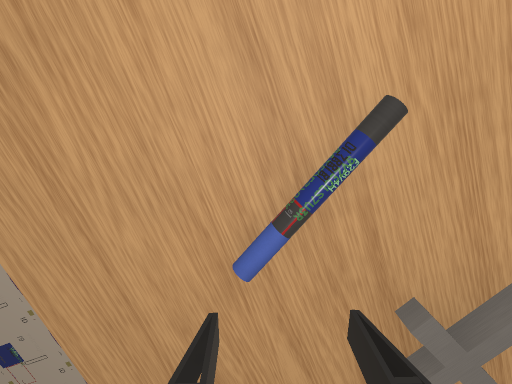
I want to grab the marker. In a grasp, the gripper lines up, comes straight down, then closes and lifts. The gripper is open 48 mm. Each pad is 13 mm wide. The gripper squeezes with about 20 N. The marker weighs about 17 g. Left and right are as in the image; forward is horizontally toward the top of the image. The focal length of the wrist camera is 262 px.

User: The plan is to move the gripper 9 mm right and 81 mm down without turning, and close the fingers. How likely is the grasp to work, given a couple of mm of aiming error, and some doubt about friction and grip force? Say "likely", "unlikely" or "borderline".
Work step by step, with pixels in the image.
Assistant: Open fingertips: (245, 234) and (316, 233)
Their height above the table: 3 mm
Way in: clear.
The fingers overlap it by 13 mm from their tips.
Width at the pads: 30 mm
Once gripped, the pads press on it head-on.
Weight: about 17 g
Center of mass: (312, 195), 34 mm horizontally from the middle of where it's gripped
The pads can hold that.
Answer: likely

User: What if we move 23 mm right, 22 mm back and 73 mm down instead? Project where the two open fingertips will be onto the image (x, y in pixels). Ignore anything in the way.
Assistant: (266, 270) and (338, 268)

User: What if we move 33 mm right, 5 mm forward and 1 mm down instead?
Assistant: (308, 314) and (436, 311)

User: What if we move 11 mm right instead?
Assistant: (247, 326) and (376, 323)

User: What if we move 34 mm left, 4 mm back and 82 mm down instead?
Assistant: (180, 239) and (252, 238)

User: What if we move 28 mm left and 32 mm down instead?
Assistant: (168, 277) and (267, 276)

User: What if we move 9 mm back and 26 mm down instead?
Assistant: (225, 301) and (326, 299)

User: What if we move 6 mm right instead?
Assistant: (234, 327) and (363, 324)

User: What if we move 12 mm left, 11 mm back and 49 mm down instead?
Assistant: (207, 276) and (294, 275)
